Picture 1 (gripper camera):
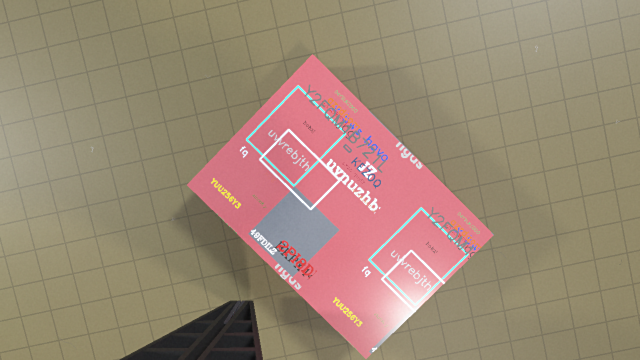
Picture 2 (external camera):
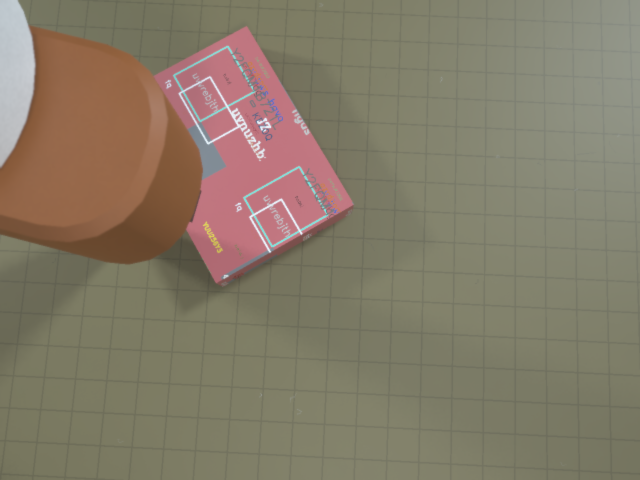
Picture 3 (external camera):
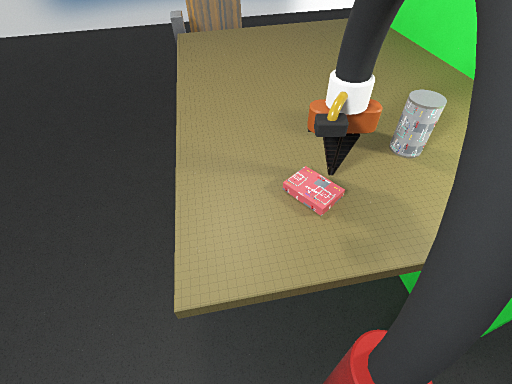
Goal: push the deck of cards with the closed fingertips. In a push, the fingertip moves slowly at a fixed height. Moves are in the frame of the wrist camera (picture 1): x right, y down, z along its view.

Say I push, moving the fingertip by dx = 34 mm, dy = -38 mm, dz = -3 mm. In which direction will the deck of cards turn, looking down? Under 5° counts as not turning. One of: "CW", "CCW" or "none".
none

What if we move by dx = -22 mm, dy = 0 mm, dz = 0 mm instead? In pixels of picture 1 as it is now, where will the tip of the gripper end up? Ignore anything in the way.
[186, 313]
